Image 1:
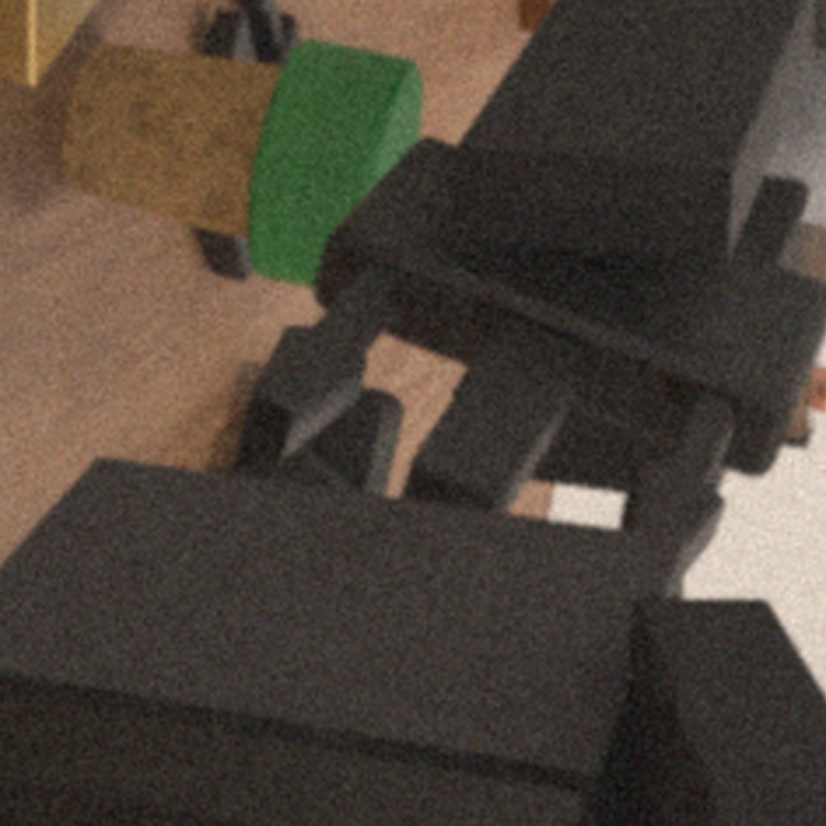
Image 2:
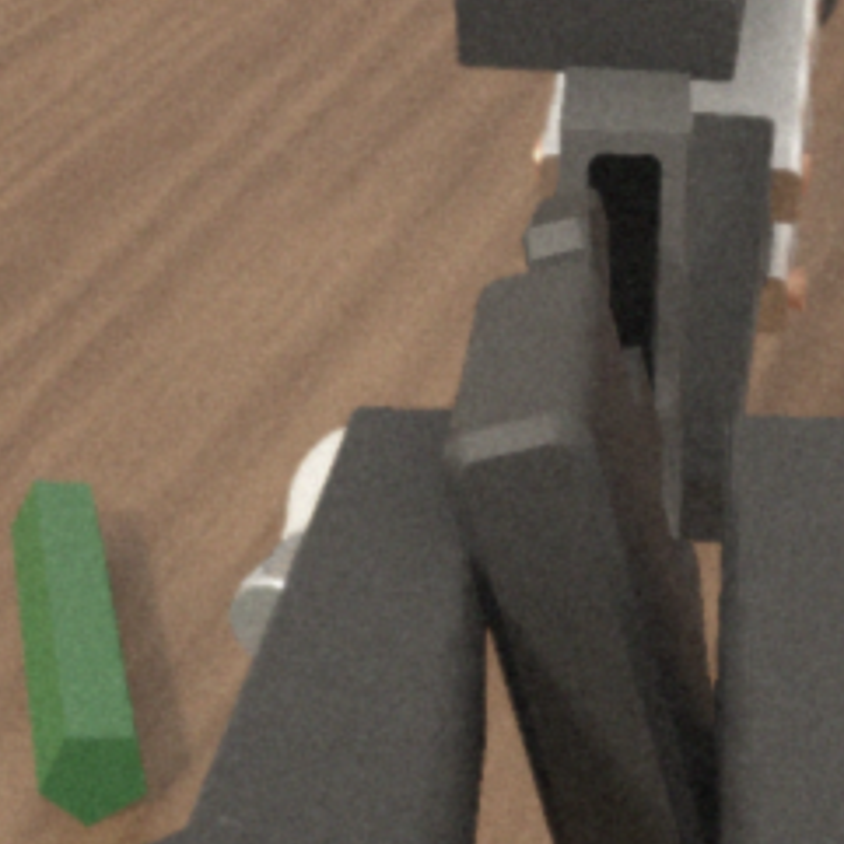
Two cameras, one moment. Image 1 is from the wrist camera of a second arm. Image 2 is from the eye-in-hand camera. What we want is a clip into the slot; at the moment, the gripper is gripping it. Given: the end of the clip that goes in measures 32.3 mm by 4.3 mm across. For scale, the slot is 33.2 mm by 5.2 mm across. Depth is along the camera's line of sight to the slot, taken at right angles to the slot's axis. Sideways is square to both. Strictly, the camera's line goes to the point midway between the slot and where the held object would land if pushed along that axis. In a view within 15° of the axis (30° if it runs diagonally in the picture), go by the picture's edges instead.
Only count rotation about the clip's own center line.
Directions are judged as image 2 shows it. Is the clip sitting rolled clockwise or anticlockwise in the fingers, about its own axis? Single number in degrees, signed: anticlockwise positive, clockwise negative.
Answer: +15.7
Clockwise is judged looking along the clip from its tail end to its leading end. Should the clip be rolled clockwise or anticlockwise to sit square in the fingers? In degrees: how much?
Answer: Clockwise, 15.7°
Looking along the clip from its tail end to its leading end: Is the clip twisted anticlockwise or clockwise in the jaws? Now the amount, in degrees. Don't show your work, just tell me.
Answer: Anticlockwise, 15.7°
